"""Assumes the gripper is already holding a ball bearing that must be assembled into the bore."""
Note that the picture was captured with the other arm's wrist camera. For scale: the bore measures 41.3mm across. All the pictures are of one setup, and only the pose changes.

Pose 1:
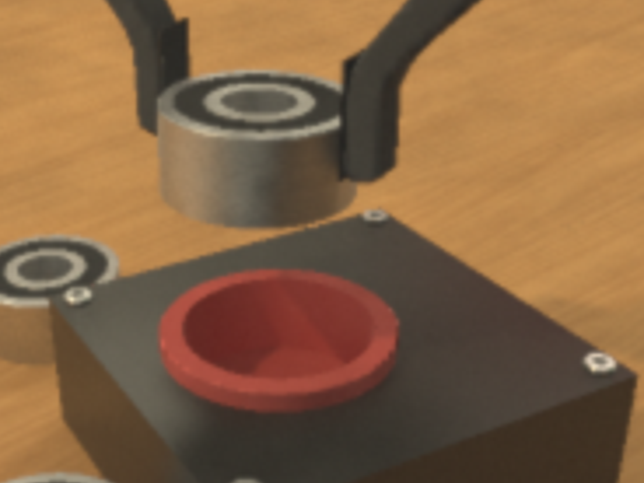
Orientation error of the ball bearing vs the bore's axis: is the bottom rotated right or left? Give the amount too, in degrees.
2° left

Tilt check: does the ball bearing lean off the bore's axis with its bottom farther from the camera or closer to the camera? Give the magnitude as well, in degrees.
1° closer

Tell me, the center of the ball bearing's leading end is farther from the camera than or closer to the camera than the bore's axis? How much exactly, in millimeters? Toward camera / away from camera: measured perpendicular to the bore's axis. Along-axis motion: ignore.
8.0 mm farther

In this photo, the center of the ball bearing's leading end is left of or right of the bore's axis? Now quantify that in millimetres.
4.1 mm left

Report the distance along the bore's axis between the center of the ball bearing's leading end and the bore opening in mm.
28.6 mm

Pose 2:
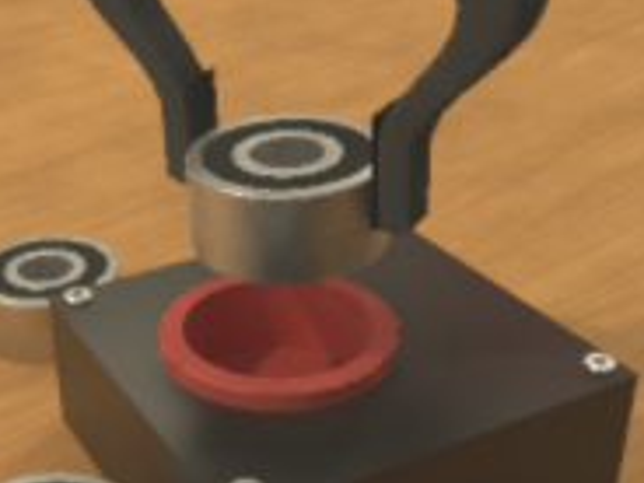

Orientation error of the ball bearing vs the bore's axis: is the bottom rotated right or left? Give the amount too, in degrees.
2° right

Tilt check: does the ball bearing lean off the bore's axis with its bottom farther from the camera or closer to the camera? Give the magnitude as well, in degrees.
1° farther

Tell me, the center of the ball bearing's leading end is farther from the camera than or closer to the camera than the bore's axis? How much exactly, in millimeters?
3.7 mm farther

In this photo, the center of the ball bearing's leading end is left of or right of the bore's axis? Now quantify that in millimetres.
2.4 mm right

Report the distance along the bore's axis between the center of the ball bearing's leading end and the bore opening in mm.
19.7 mm

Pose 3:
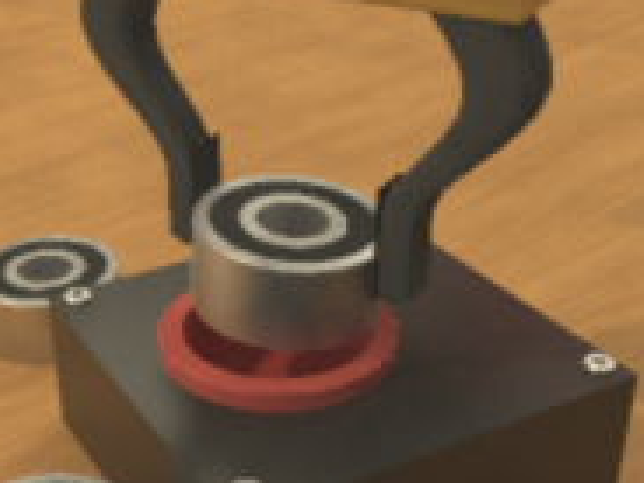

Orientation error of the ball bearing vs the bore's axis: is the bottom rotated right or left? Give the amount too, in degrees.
5° left

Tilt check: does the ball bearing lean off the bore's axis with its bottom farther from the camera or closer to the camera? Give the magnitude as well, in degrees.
3° farther

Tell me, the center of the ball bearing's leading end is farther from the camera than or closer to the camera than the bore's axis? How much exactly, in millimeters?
2.6 mm farther

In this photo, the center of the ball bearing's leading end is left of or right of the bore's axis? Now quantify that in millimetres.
1.6 mm right

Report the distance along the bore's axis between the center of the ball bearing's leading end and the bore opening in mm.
5.8 mm

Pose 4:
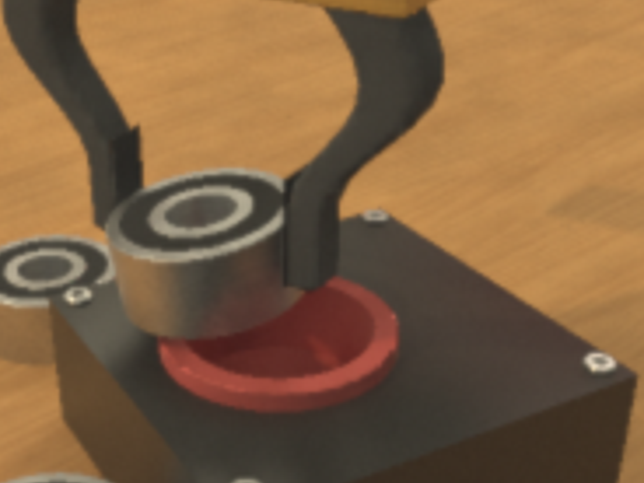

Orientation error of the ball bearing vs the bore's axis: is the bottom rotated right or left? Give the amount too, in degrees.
8° right

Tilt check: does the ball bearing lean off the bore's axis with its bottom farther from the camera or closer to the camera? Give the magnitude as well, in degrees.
1° farther

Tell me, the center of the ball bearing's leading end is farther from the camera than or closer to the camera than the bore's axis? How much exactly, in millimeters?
7.7 mm farther

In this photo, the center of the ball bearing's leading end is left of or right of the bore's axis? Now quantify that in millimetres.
13.4 mm left

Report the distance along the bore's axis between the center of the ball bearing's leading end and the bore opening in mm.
5.5 mm

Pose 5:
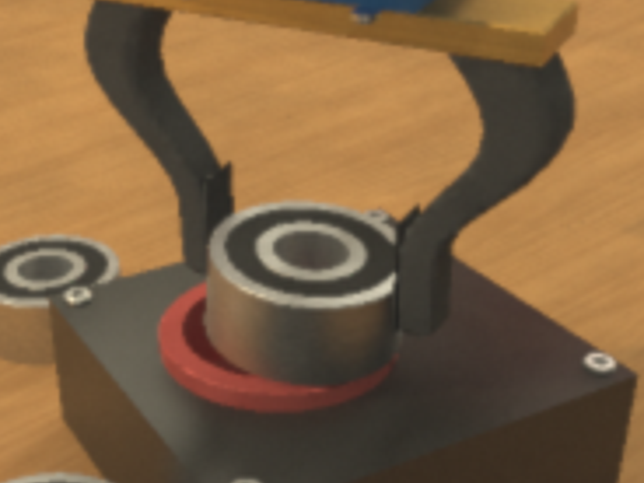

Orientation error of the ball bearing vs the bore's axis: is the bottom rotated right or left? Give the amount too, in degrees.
4° left

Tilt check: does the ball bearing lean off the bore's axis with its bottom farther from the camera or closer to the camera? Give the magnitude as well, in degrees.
3° farther

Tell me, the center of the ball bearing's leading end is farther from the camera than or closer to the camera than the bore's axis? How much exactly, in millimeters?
3.7 mm closer

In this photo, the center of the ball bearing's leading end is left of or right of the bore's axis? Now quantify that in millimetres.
5.2 mm right

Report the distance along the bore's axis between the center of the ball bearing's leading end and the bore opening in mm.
2.2 mm
